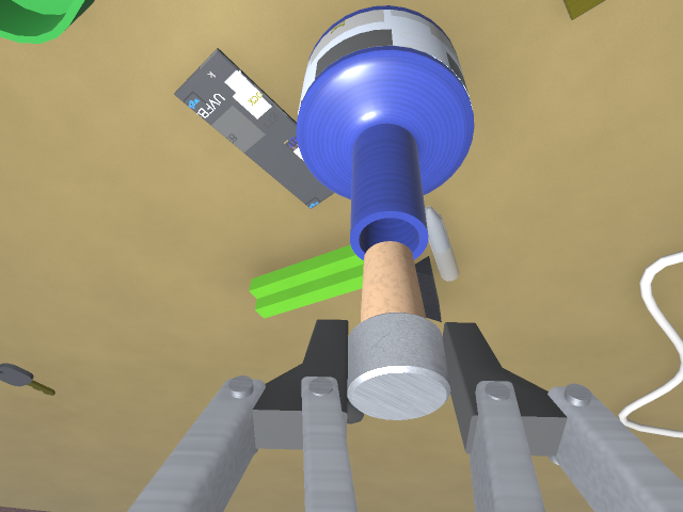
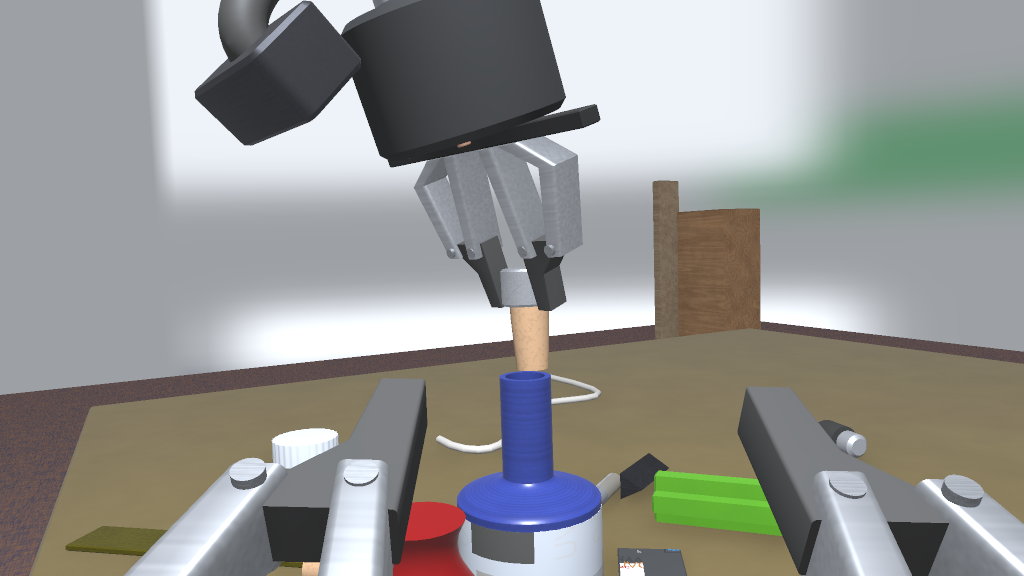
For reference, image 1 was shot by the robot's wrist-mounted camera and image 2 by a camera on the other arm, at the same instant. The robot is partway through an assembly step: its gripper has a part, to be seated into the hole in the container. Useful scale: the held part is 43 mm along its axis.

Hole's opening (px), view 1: x=389, y=240
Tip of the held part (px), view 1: x=388, y=258
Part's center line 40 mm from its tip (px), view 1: x=397, y=384
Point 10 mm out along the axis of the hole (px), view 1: x=390, y=266
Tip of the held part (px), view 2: x=532, y=368
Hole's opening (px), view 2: x=525, y=375
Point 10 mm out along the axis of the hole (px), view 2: x=524, y=352
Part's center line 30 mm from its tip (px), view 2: x=528, y=298
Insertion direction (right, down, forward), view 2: [0.03, 1.00, 0.07]
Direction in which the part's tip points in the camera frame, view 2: [0.06, 1.00, 0.07]
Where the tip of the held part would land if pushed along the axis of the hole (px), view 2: x=532, y=374
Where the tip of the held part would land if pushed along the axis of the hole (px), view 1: x=388, y=252
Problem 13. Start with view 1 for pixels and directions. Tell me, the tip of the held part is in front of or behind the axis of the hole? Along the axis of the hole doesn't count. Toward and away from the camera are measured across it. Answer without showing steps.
Behind
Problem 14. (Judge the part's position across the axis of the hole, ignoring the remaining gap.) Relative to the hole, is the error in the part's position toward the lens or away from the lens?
Away from the lens
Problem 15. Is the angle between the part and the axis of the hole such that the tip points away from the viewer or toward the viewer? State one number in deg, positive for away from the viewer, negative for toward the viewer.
0.9
